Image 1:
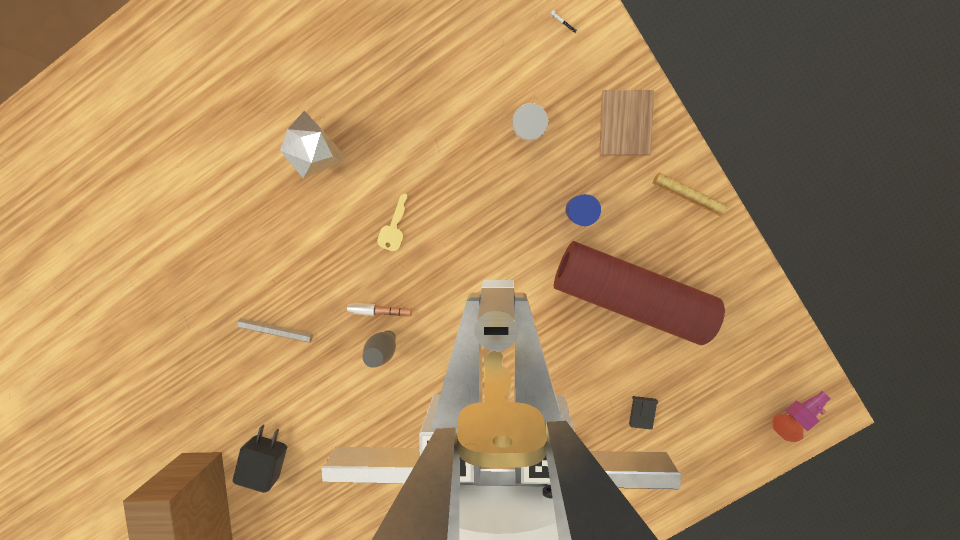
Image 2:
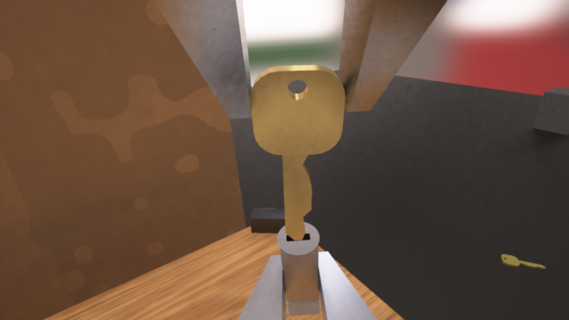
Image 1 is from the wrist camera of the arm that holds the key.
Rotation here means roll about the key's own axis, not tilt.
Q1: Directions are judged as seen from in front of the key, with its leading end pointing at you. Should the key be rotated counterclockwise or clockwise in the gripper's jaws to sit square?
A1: Clockwise

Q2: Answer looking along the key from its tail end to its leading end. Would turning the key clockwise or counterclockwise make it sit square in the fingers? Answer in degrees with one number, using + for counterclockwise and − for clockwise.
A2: 4

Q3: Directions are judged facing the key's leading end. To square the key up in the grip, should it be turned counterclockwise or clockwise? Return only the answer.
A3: Clockwise
